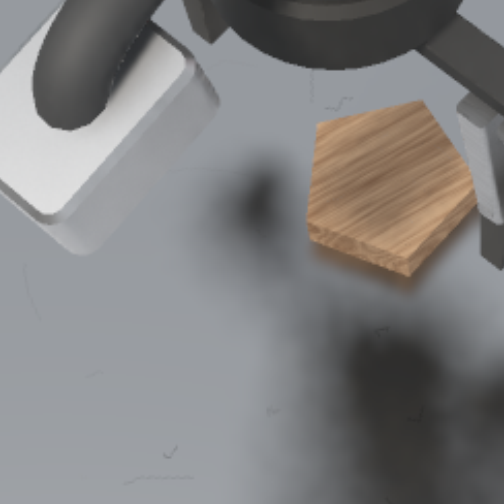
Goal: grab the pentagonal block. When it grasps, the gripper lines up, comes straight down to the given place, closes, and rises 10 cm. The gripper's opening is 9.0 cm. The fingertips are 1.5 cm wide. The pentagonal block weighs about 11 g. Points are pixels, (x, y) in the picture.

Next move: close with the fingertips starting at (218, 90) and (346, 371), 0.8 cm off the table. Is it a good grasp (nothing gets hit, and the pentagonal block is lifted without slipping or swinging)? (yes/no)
no
